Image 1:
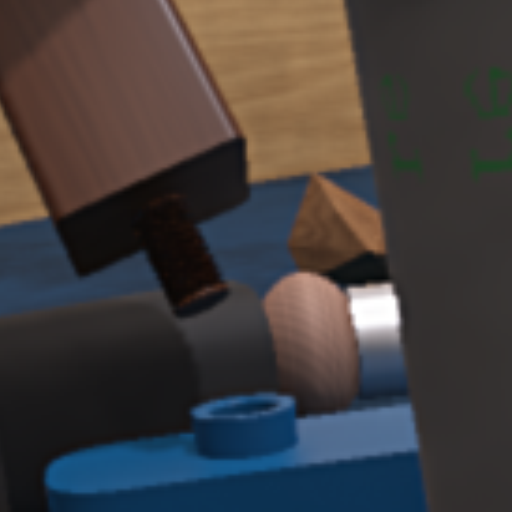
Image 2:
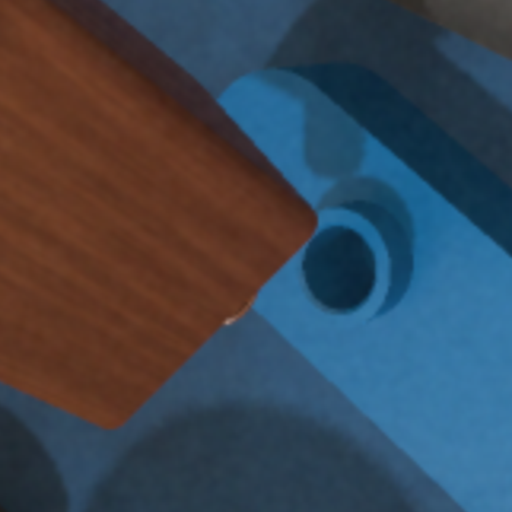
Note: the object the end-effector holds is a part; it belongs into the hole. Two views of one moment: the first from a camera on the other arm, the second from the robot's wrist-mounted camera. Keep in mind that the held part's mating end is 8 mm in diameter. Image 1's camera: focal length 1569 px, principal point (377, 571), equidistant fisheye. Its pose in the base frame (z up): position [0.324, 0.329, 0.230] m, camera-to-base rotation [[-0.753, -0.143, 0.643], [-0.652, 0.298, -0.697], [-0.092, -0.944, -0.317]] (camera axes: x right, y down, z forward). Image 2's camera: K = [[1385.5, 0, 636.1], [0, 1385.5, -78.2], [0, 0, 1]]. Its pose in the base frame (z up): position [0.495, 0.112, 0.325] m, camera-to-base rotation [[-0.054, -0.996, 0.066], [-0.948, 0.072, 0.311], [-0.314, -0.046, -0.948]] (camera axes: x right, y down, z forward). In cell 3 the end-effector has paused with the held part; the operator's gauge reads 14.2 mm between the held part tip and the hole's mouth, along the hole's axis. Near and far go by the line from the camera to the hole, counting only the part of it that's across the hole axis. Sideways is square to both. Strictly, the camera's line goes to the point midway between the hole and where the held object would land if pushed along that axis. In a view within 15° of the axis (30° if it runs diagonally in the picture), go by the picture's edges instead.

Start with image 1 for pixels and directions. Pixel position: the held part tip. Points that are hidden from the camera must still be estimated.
(203, 304)
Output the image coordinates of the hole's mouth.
(242, 406)
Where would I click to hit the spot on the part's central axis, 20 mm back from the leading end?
(138, 170)
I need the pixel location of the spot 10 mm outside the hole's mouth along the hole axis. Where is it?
(234, 330)
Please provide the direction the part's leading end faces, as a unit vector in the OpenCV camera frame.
[0.44, 0.90, -0.07]
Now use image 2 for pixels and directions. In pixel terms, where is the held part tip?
(227, 289)
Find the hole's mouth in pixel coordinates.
(336, 268)
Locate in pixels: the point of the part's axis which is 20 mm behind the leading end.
(115, 216)
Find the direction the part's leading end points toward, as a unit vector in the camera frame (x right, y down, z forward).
[0.27, 0.54, 0.79]
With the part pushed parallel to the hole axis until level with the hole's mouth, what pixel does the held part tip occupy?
(302, 263)
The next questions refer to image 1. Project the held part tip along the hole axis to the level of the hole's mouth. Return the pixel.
(216, 414)
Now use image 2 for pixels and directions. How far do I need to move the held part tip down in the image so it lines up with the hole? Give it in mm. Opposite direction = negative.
1.8
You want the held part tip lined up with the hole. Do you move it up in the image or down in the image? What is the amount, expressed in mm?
1.8 mm down
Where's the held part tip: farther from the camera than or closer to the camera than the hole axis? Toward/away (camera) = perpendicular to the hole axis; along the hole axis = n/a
farther
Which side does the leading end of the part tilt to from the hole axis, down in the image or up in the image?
down
